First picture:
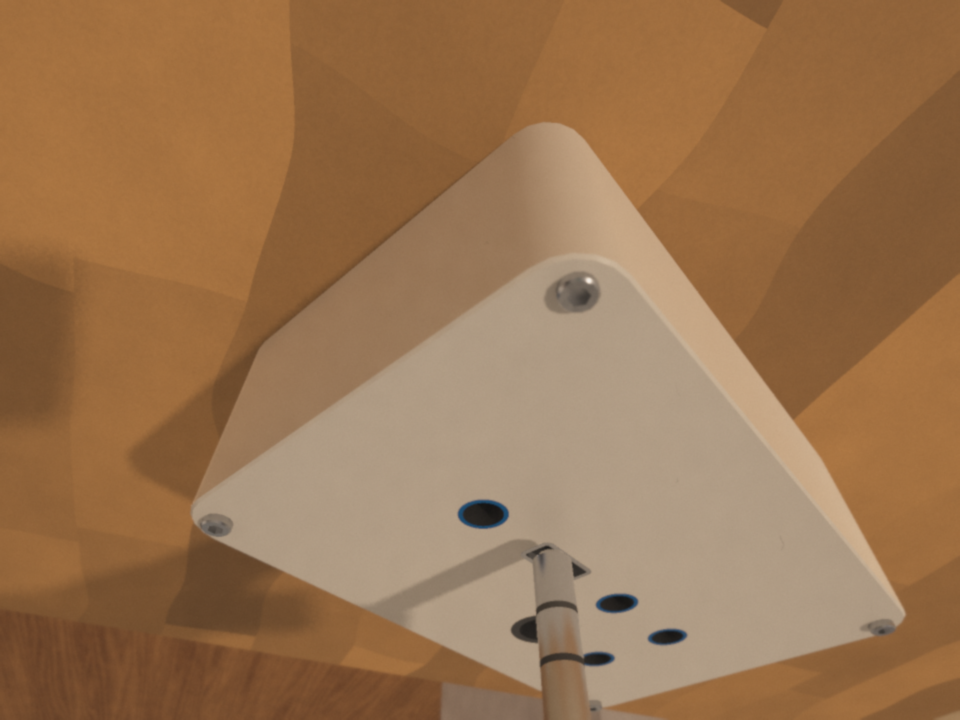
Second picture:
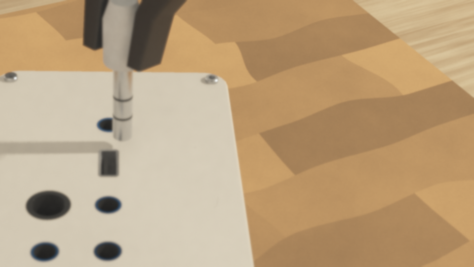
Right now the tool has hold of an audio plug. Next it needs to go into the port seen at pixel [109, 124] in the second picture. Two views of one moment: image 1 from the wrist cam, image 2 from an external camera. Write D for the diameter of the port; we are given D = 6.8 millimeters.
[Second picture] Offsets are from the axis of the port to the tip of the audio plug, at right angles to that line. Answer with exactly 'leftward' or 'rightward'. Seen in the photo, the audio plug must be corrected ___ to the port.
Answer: leftward

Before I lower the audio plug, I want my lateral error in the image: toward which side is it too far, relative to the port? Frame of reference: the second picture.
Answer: The right.

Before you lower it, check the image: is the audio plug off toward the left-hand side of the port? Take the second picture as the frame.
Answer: No

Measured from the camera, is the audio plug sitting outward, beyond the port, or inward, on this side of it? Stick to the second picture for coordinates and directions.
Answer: Inward
